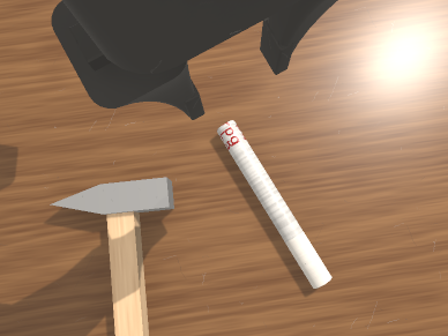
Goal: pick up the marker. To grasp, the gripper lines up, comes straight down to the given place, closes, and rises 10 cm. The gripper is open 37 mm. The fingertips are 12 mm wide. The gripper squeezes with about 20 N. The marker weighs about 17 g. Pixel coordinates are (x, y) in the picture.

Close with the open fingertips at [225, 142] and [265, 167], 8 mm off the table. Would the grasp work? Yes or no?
No
